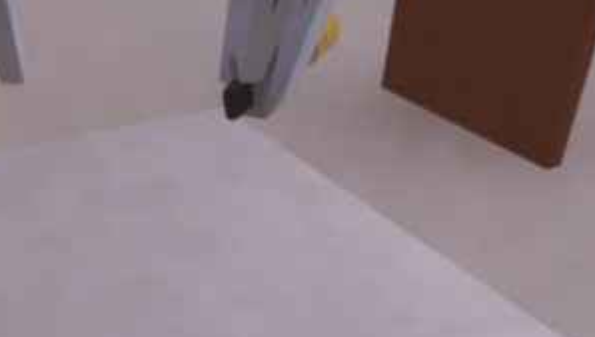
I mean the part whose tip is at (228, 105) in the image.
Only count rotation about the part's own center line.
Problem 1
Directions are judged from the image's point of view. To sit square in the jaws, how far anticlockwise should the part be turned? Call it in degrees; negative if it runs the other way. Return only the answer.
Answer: -6
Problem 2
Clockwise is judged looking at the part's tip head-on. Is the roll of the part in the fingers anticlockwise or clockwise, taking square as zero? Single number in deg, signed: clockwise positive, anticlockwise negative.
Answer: -6
